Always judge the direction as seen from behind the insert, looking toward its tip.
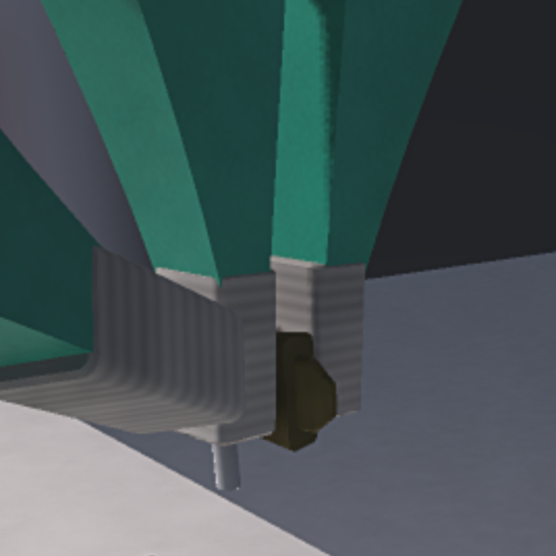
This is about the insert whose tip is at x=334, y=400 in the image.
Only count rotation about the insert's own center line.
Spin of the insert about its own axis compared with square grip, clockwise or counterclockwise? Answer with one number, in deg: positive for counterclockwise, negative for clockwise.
-6
